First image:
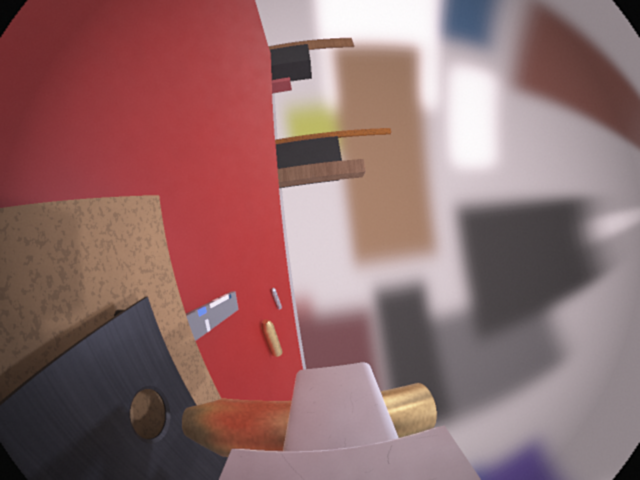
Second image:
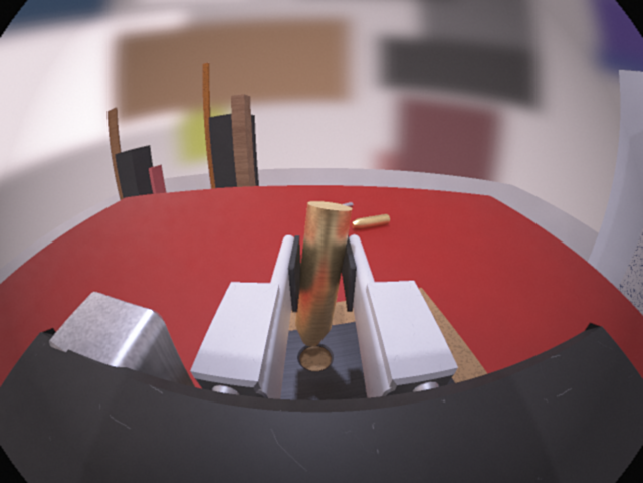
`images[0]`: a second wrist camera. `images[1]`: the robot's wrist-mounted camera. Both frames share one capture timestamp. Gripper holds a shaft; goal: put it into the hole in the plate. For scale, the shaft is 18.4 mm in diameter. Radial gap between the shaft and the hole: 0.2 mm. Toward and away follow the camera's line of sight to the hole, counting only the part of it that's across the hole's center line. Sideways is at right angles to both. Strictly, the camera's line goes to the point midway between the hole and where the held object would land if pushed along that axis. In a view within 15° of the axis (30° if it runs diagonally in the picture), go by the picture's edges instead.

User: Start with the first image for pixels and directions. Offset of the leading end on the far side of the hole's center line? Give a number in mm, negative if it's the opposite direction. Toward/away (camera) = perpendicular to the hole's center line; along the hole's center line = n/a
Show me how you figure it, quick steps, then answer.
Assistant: The first image: leading end at (188, 422), hole at (151, 415)
The second image: leading end at (311, 340), hole at (315, 357)
Let g be the gap along the axis, d the offset away from the first image's camera, and s the offset downward in the first image
s ≈ -0.8 mm
In the first image it looks 11.2 mm out along the axis: 0.74 g + 0.68 d = 11.2
In the second image it looks -2.1 mm across the axis (right is positive): 0.75 d + 0.66 s = -2.1
Solving: g = 17.1 mm, d = -2.1 mm
Answer: -2.1

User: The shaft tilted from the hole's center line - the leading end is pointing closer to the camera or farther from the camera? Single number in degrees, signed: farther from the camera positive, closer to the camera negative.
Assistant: -12
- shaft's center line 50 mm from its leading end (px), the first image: (358, 423)
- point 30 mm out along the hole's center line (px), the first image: (229, 431)
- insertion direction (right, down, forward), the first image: [-0.99, 0.12, 0.02]
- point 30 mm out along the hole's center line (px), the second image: (314, 323)
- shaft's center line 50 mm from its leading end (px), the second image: (323, 253)
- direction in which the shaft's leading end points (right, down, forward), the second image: [-0.13, 0.94, 0.30]
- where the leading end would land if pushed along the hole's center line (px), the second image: (311, 358)
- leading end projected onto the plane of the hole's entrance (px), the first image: (147, 411)
